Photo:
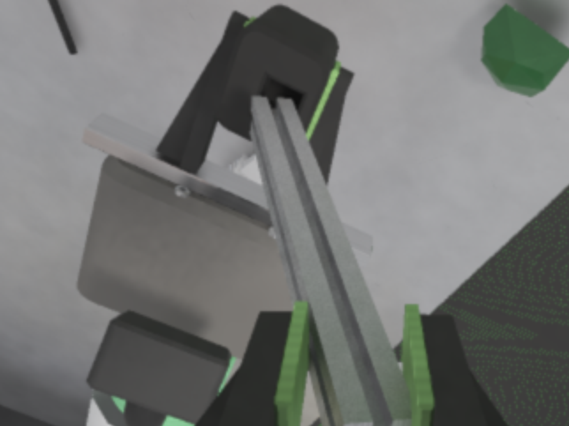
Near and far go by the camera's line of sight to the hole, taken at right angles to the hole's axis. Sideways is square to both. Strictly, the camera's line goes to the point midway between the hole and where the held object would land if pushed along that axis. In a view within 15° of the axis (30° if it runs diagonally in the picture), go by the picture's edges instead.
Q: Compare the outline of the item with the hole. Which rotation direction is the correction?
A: Clockwise

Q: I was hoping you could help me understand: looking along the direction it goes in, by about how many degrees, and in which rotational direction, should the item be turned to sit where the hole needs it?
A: 17° clockwise

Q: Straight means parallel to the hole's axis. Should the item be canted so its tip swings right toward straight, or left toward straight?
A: Right

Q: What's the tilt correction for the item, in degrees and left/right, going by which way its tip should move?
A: 17° right

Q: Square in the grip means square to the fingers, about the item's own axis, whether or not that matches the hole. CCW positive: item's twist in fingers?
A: -8°
